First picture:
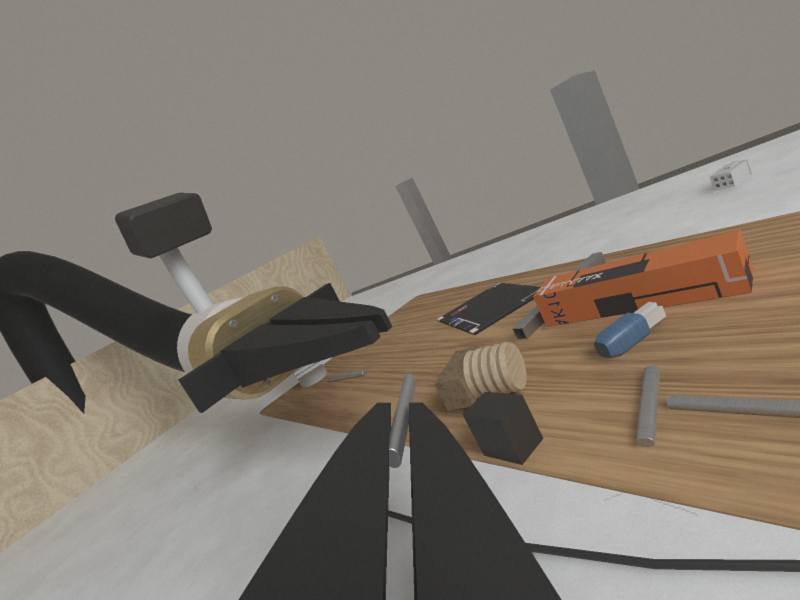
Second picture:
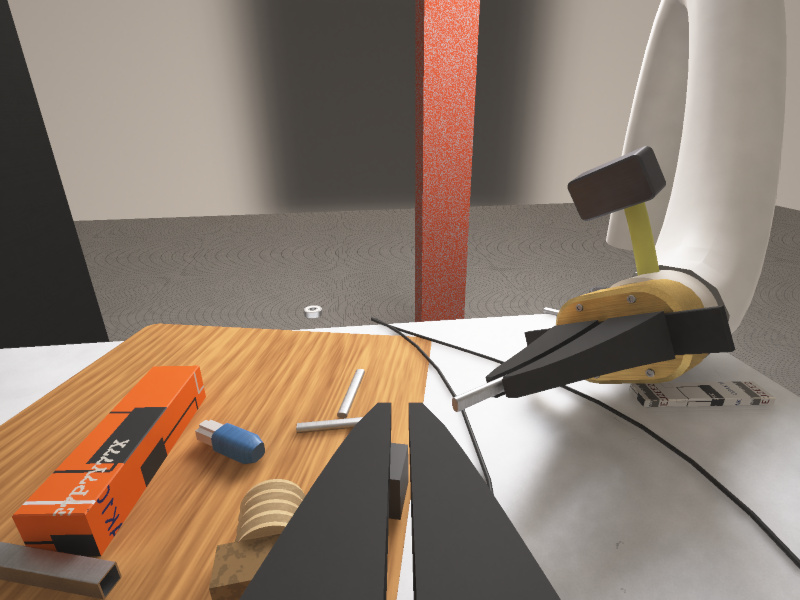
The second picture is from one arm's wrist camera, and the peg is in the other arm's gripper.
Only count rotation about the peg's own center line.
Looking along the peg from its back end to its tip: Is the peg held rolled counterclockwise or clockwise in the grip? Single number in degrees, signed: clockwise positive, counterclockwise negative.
-19
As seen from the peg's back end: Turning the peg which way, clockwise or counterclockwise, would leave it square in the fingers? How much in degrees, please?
clockwise, 19 deg
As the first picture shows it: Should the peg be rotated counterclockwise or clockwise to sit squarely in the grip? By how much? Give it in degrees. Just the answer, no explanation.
clockwise, 19 deg
